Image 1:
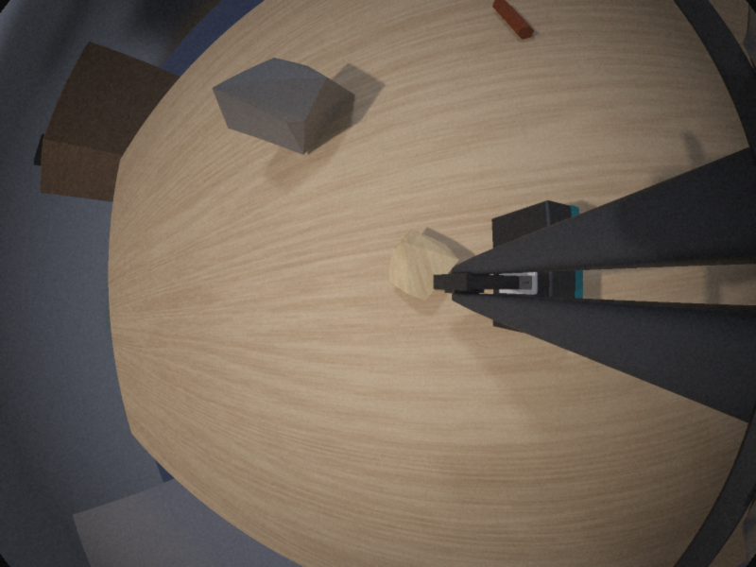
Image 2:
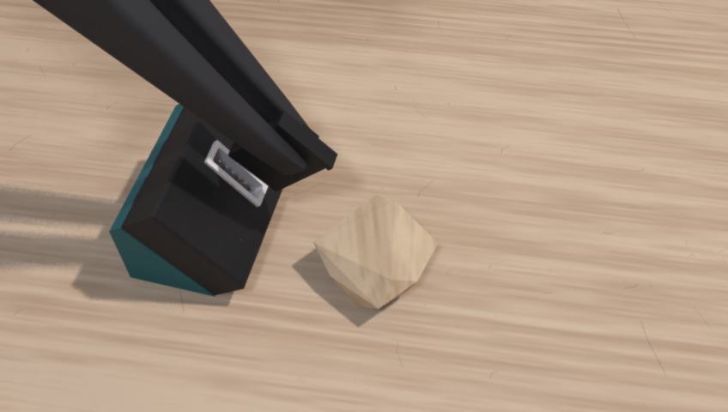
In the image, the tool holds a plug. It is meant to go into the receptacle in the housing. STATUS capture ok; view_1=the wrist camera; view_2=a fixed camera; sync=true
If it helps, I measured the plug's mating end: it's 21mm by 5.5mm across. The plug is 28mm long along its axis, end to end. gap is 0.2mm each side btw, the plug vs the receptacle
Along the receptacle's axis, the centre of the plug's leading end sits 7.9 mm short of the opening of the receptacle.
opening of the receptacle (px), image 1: (515, 282)
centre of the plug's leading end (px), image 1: (502, 282)
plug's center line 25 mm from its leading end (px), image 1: (455, 282)
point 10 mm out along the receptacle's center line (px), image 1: (498, 282)
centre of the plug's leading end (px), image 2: (254, 168)
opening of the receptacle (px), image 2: (238, 173)
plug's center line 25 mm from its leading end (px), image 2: (302, 143)
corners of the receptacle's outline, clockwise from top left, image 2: (218, 147), (263, 185), (257, 199), (212, 160)
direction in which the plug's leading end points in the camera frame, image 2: [-0.68, 0.27, 0.68]
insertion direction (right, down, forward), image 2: [-0.75, 0.21, 0.62]
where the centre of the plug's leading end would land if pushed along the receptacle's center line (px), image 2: (239, 173)
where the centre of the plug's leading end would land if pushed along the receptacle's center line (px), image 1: (515, 282)

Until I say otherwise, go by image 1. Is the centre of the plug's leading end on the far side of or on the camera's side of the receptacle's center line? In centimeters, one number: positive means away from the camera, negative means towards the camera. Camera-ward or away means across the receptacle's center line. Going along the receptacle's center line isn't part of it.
0.0

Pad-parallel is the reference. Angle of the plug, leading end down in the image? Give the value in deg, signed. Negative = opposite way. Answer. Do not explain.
+0.5

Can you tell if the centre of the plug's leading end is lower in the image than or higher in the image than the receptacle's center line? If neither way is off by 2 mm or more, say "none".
none

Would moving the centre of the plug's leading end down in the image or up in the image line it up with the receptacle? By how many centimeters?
0.0 cm

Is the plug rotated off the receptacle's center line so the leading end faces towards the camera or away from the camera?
away

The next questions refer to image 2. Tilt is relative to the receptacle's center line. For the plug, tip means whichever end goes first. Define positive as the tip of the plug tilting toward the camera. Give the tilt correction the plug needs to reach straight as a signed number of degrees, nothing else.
4.3

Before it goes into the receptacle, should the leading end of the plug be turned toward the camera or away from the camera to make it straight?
toward

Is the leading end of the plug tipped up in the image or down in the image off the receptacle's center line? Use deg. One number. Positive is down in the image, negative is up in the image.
+4.9

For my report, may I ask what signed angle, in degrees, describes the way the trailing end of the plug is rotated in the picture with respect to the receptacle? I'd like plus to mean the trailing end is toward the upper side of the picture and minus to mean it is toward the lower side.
+4.9°
